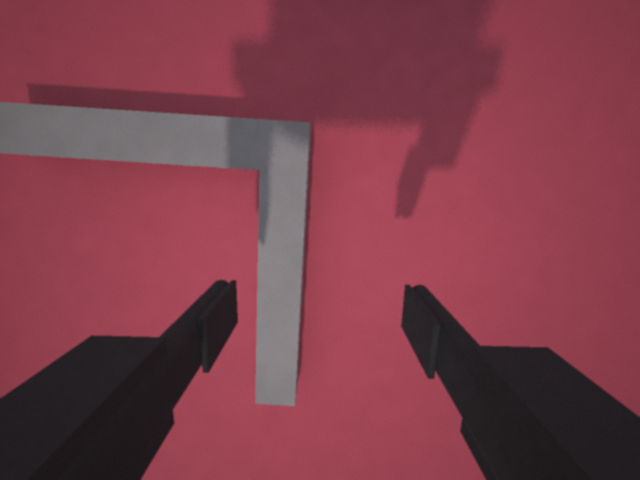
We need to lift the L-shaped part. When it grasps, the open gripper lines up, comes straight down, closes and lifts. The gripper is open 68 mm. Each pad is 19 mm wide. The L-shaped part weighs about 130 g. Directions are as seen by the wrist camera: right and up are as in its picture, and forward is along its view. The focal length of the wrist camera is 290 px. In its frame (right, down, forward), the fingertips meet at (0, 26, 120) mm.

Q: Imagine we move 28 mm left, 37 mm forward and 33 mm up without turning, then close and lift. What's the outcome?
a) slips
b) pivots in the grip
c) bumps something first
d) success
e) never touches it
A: d

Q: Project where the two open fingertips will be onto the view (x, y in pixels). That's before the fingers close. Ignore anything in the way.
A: (205, 225) and (330, 228)

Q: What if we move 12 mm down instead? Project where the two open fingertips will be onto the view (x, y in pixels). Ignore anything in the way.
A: (237, 330) and (402, 334)

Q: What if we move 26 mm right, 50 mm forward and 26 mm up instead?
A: (306, 238) and (423, 241)

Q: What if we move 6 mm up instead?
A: (237, 287) and (402, 292)

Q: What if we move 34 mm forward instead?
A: (255, 287) and (384, 291)

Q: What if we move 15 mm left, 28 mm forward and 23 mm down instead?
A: (223, 335) and (356, 338)

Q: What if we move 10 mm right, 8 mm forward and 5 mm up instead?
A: (264, 285) and (419, 289)

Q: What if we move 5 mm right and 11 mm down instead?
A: (250, 328) and (415, 332)
